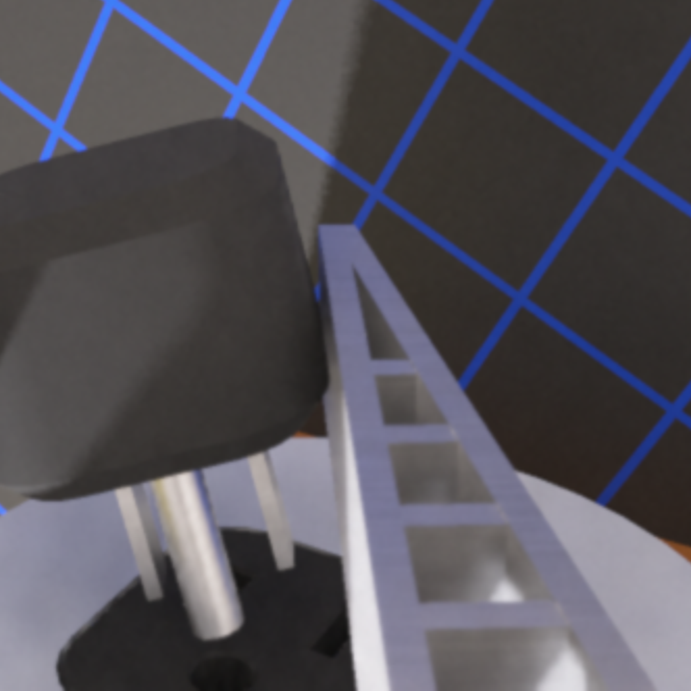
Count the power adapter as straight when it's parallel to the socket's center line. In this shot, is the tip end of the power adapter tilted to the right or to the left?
It's tilted to the right.

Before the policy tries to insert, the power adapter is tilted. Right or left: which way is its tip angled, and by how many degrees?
Right, 15 degrees

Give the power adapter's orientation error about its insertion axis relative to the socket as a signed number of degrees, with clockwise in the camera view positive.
-31°

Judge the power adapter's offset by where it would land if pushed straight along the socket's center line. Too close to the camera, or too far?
Too close.

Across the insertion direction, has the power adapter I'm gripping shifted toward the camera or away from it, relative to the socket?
It has shifted toward the camera.

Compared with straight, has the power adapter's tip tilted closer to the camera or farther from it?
Closer to the camera.

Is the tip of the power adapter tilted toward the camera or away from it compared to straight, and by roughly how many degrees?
Toward the camera, 9°

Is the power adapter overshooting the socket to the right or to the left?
left

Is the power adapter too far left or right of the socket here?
left
